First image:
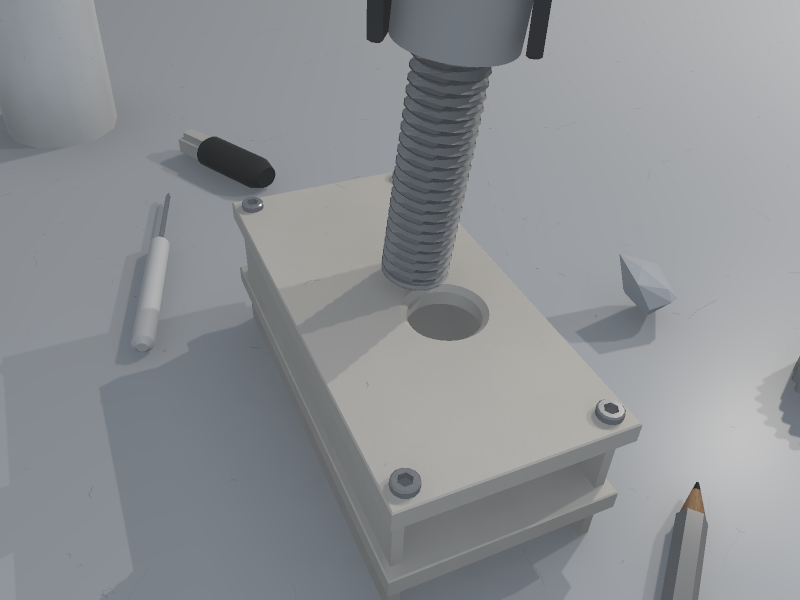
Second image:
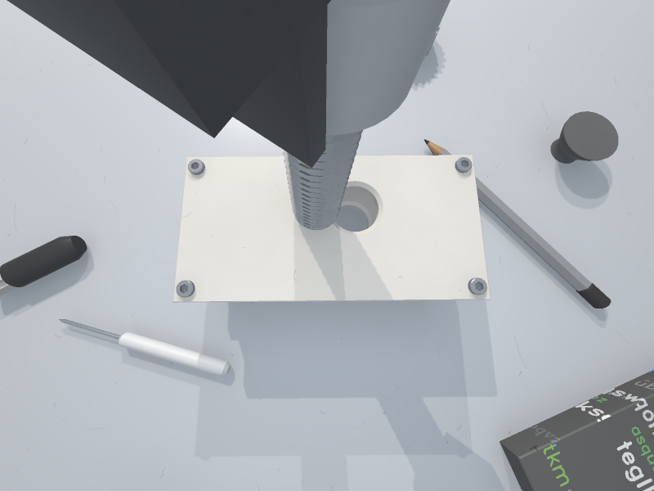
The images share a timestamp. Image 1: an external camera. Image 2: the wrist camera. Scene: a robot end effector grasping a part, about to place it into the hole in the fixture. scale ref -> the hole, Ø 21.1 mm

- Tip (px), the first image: (414, 270)
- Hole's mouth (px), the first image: (444, 310)
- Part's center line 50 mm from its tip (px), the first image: (442, 110)
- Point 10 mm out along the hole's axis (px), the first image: (447, 282)
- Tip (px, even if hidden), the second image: (316, 209)
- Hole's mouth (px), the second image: (355, 207)
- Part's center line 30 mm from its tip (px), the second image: (318, 172)
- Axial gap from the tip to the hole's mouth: 2.4 mm
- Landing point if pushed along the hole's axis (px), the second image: (316, 210)
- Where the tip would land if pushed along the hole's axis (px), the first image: (413, 277)
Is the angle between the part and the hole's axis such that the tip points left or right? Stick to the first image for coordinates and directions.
Left
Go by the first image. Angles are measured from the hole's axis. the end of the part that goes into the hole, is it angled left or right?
left
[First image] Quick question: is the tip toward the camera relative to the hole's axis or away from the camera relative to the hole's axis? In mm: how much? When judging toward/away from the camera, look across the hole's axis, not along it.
Away, 14.3 mm
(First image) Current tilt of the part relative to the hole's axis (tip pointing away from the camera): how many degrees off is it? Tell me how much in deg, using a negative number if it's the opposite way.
1
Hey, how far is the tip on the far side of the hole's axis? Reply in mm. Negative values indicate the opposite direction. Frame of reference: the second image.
-4.0
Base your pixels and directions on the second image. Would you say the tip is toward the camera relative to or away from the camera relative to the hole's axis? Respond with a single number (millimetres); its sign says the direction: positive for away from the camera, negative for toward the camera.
-4.0
